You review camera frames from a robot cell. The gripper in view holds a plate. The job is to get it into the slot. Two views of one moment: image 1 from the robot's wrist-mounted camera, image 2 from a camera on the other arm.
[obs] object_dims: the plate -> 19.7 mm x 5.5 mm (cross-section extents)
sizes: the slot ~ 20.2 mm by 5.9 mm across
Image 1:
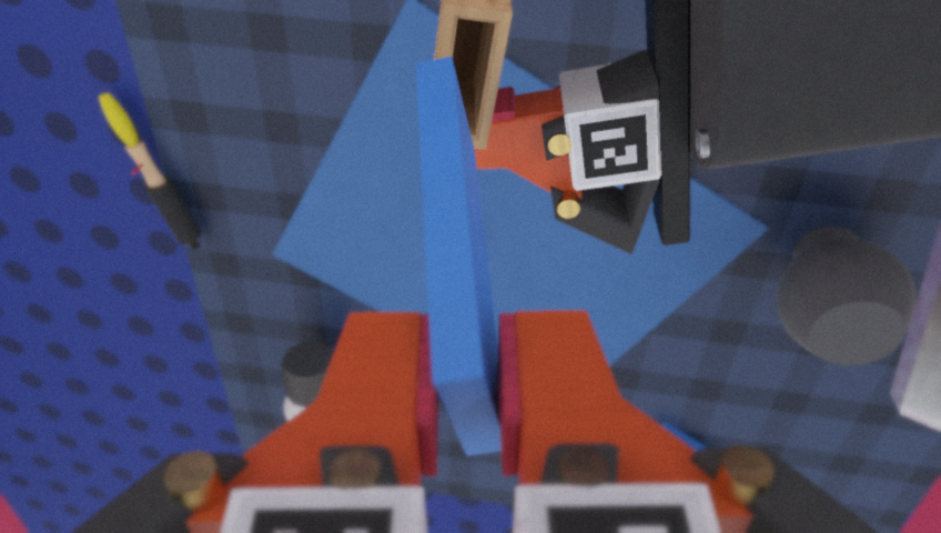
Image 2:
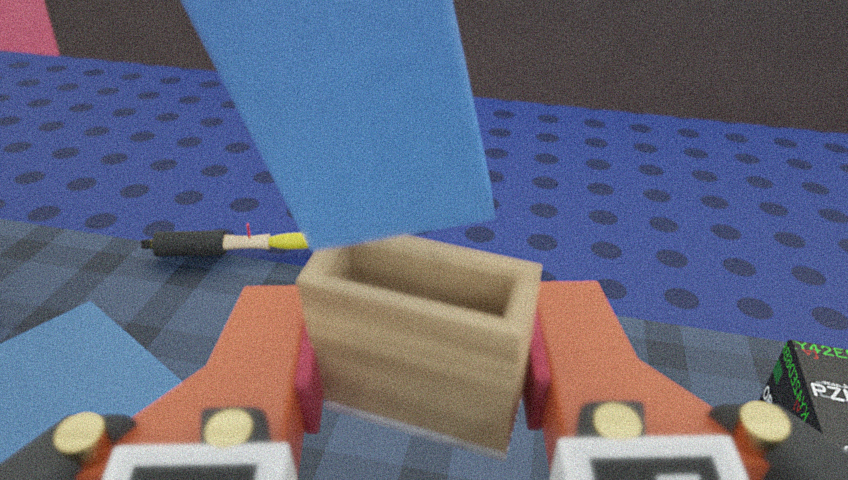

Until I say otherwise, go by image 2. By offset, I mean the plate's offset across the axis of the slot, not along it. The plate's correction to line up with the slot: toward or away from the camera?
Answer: Toward

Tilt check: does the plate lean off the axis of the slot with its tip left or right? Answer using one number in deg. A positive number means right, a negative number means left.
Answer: 12

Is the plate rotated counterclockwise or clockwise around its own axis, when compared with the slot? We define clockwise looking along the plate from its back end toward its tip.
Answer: Counterclockwise

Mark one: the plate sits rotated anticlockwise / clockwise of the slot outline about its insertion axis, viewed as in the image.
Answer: anticlockwise

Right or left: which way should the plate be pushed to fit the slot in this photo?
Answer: It should be pushed to the right.

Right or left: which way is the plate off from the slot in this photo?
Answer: It's off to the left.

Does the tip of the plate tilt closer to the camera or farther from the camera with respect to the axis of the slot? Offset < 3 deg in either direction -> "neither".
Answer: neither

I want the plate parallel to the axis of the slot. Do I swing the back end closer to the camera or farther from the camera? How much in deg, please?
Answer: Farther, 1 deg

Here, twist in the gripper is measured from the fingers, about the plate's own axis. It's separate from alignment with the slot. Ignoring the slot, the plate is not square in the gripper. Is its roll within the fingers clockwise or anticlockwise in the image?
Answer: Anticlockwise

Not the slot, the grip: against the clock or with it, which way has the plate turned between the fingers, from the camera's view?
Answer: against
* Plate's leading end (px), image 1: [447, 109]
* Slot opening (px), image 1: [467, 81]
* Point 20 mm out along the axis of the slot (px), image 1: [468, 146]
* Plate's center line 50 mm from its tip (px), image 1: [471, 383]
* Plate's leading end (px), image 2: [401, 219]
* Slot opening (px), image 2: [419, 272]
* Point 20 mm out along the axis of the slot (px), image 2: [413, 114]
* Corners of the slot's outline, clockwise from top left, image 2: [345, 235], [517, 274], [504, 314], [323, 271]
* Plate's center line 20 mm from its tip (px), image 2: [343, 55]
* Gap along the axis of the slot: 4.6 mm
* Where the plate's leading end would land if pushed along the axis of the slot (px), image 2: [403, 249]
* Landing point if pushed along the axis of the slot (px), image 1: [447, 95]

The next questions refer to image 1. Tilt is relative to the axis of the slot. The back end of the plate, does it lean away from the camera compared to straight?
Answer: Yes

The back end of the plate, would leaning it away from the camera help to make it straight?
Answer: No

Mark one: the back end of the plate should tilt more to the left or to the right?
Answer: left
